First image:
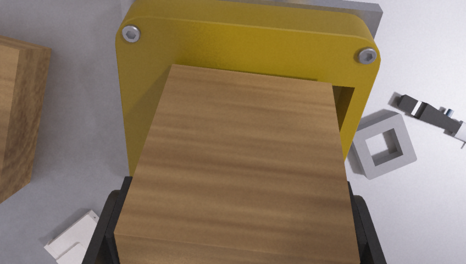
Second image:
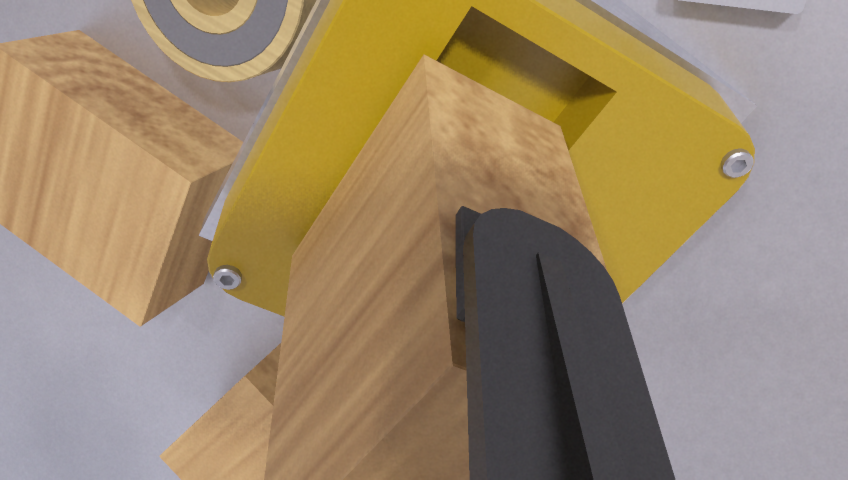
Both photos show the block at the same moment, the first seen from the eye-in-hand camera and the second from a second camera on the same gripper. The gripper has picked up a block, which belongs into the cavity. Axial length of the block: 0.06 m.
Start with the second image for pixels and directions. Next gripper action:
Tilt the block's tail end 4° towards the camera, pivoting on its leading end. Shift the block 8.2 mm right and 3.7 mm towards the camera. Then guide it straight in.
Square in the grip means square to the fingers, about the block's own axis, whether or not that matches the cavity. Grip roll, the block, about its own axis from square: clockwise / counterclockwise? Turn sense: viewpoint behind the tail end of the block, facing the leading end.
clockwise
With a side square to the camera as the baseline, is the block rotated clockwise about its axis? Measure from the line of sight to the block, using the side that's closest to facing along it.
yes
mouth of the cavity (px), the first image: [268, 116]
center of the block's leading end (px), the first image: [247, 107]
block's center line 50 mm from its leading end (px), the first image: [234, 240]
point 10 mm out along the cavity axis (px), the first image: [269, 135]
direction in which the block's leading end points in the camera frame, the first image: [0.08, -0.67, 0.73]
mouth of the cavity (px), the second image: [461, 167]
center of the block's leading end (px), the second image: [417, 194]
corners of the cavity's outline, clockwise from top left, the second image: [471, 5], [617, 91], [453, 289], [324, 233]
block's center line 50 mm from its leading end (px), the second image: [432, 436]
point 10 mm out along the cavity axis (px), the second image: [465, 199]
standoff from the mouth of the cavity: 2.0 mm
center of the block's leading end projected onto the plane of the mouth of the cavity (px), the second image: [417, 188]
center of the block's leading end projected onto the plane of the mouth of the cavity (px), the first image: [247, 103]
